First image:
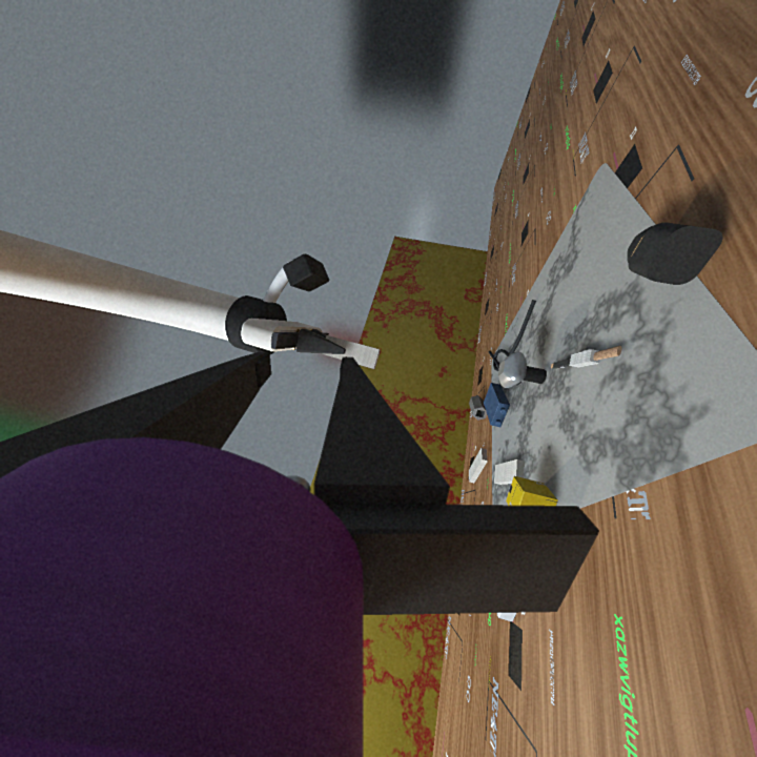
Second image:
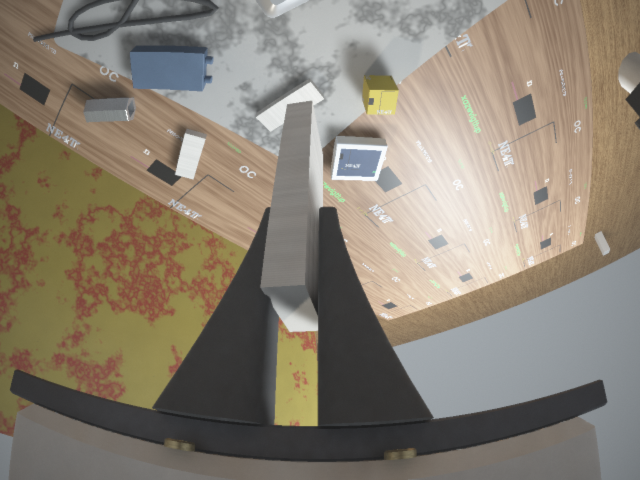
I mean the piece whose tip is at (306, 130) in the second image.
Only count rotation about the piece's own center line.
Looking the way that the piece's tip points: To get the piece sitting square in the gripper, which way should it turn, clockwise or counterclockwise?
Clockwise

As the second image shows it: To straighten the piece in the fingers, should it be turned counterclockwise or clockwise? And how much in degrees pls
Clockwise, 9°

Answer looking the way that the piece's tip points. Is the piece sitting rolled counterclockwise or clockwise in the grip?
Counterclockwise
